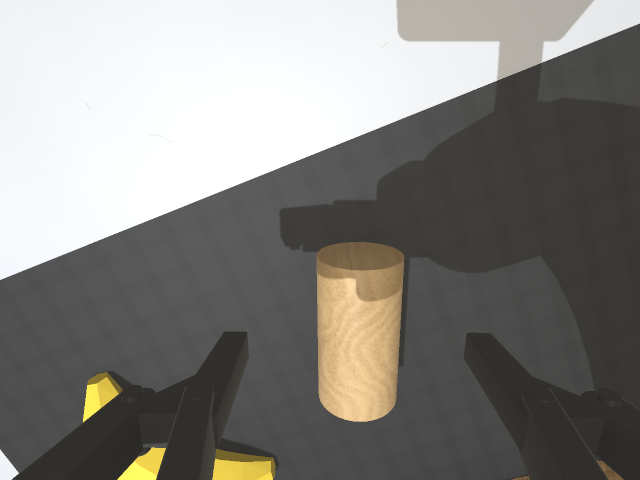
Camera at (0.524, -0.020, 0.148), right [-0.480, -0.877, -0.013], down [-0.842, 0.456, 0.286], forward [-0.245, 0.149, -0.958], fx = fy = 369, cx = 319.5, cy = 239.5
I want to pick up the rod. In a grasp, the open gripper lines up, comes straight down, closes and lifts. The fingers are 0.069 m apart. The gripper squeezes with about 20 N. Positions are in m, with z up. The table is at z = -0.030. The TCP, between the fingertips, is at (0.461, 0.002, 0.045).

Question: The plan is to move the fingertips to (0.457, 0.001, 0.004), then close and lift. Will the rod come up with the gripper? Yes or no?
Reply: No

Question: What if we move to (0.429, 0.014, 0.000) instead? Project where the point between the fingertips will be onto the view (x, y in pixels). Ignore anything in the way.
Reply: (357, 354)
